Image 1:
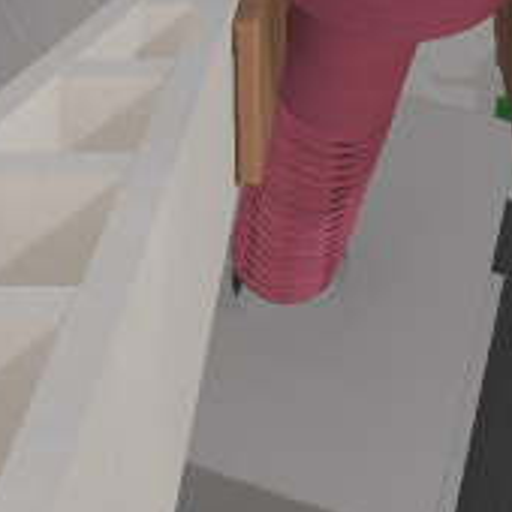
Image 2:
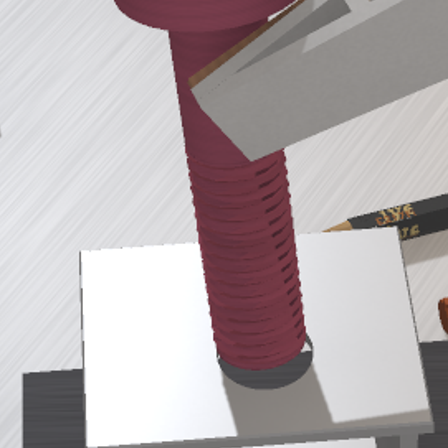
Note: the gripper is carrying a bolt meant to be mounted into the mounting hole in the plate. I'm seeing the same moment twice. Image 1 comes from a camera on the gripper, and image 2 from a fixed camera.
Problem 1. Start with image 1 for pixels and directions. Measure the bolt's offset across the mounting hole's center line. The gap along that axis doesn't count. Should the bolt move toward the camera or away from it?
toward
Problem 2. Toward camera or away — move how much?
1 mm toward the camera.
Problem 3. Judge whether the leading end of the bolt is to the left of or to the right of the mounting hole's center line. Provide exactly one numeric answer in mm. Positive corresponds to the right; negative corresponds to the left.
0
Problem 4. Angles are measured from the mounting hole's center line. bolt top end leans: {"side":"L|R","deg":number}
{"side":"R","deg":11}
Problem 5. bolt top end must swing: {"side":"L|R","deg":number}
{"side":"L","deg":11}
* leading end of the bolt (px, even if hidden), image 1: [285, 249]
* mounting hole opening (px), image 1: [289, 266]
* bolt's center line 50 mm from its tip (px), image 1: [349, 35]
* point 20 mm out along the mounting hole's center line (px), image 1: [281, 191]
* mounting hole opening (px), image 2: [264, 352]
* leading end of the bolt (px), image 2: [260, 343]
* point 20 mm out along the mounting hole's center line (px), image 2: [261, 273]
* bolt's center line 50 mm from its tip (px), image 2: [227, 95]
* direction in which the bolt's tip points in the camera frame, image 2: [0.14, 0.82, 0.55]
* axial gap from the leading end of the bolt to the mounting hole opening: 3 mm
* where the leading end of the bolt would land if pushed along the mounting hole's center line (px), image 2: [261, 355]
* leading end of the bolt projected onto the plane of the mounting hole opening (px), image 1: [286, 260]
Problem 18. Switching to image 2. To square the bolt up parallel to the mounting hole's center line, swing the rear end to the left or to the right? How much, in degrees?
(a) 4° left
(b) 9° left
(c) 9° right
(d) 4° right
d
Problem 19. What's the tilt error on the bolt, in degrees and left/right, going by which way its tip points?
4° right
